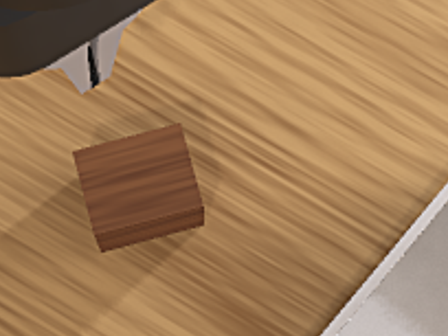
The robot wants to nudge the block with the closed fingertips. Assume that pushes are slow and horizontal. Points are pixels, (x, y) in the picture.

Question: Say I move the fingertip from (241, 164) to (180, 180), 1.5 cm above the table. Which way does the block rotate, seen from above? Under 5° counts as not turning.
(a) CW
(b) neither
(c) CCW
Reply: b
